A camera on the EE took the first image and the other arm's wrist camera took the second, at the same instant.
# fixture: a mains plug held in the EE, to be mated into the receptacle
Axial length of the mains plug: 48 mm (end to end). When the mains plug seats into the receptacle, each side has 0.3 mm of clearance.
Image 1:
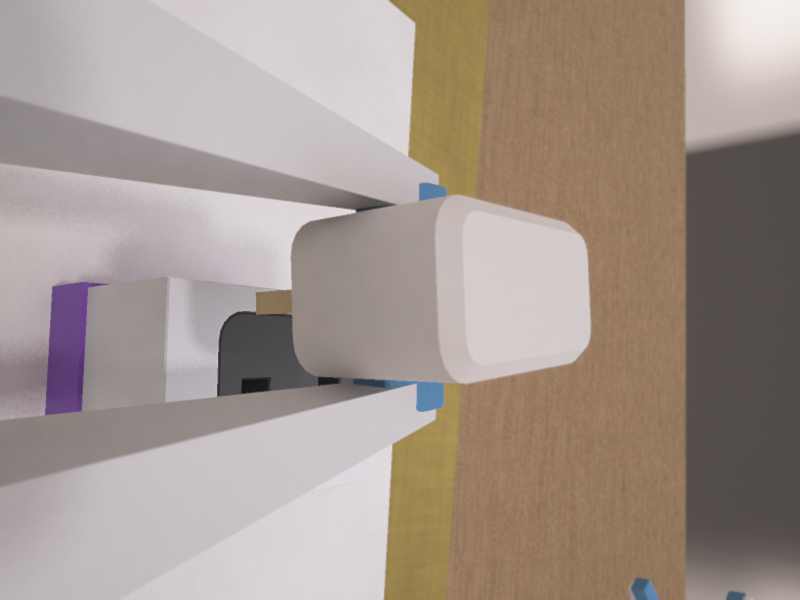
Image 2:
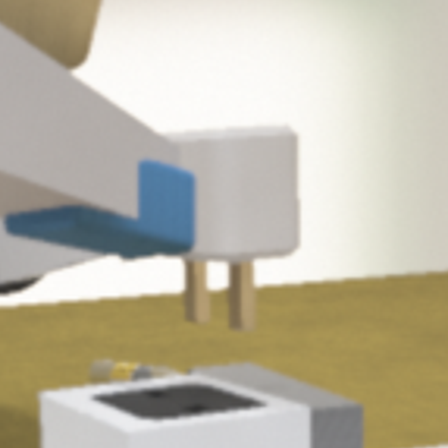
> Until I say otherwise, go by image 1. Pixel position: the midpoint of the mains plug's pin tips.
(311, 303)
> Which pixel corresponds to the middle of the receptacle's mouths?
(295, 388)
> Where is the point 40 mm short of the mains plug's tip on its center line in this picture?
(487, 292)
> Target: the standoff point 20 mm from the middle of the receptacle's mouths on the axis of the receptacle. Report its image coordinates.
(361, 392)
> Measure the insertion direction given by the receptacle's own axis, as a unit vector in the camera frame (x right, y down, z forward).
[-0.78, 0.05, 0.62]
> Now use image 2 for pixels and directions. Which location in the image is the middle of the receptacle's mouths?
(175, 400)
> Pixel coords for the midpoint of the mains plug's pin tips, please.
(219, 326)
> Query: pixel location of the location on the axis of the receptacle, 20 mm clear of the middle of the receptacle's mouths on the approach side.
(172, 318)
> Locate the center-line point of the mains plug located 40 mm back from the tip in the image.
(214, 164)
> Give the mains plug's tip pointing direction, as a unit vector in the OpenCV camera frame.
[0.06, 0.97, 0.23]
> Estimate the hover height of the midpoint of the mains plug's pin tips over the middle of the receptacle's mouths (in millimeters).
15.5 mm
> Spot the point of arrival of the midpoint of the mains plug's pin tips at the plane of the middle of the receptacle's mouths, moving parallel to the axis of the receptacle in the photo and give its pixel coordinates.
(220, 386)
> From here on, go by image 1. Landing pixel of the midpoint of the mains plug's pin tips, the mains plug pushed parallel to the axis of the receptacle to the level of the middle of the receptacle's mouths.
(260, 306)
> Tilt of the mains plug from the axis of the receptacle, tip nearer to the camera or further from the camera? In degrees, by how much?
0°
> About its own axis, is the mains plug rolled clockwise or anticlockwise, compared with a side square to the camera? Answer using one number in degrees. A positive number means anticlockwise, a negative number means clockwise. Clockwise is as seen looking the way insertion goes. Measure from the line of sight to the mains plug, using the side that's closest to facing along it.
-2
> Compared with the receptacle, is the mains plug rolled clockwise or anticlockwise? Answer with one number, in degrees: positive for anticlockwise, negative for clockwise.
4
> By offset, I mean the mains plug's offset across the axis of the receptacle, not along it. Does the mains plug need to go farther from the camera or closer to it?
Farther from the camera, by 10.1 mm.
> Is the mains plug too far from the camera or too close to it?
Too close to the camera, by 10.1 mm.
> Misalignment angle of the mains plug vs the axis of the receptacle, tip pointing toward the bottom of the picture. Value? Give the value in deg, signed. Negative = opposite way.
0
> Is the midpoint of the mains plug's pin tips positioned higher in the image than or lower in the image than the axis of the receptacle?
higher
